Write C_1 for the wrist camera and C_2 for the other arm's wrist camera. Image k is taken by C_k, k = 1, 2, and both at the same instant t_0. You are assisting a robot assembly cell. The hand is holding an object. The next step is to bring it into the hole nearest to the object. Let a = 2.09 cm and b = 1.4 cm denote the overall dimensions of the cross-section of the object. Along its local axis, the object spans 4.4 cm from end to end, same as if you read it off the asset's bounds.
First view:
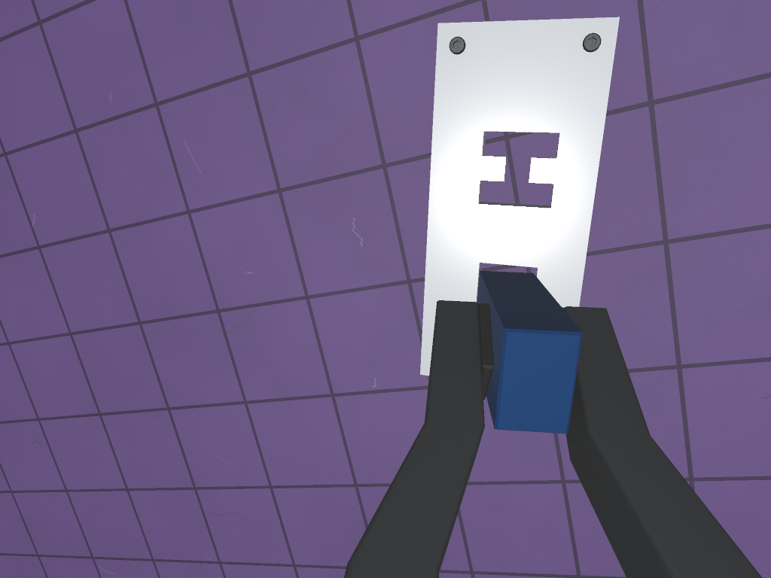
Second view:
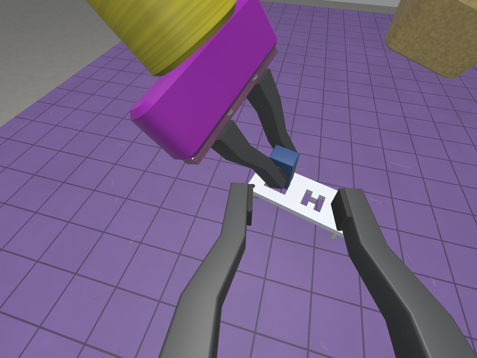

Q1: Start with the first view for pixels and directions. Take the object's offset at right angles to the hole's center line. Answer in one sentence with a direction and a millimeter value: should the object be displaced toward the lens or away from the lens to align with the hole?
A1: It should be displaced 1.2 mm away from the lens.

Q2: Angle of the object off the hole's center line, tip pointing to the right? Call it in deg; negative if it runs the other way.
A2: -12

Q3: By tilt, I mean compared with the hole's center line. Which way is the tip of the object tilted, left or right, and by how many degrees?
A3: Left, 12 degrees

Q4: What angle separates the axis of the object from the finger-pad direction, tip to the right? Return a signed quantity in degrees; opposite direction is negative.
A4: 0
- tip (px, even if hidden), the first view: (502, 308)
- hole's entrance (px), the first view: (504, 303)
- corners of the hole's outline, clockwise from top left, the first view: (479, 262), (537, 267), (529, 344), (473, 337)
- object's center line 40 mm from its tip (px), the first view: (532, 373)
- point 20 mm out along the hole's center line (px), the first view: (499, 326)
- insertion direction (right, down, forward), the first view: [0.28, -0.26, 0.92]
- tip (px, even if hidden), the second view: (279, 179)
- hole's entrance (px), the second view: (277, 184)
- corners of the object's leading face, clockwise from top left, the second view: (273, 170), (292, 178), (286, 189), (267, 180)
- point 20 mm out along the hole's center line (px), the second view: (280, 171)
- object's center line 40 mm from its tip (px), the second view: (283, 158)
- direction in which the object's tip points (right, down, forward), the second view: [0.09, 0.45, 0.89]
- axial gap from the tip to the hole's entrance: 8.8 mm
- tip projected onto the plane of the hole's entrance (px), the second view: (278, 184)
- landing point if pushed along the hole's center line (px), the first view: (504, 299)
